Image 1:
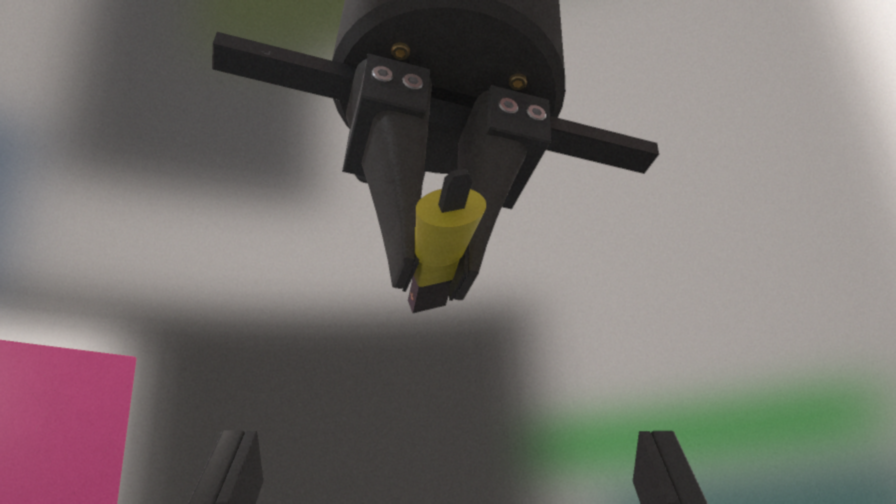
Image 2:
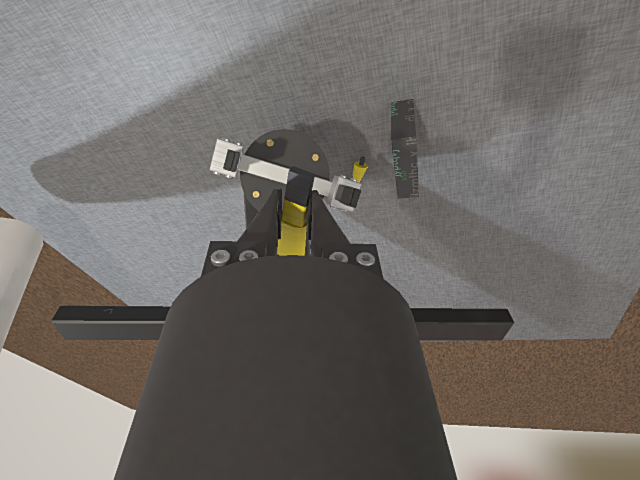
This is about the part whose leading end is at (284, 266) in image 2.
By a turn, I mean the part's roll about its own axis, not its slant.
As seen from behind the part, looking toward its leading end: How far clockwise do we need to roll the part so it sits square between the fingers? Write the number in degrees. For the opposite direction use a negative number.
-23
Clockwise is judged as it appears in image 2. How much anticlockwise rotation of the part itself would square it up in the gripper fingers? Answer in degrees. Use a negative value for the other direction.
23
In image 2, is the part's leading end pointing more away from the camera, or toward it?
away
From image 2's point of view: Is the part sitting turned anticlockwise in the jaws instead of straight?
no
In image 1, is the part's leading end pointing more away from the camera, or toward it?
toward
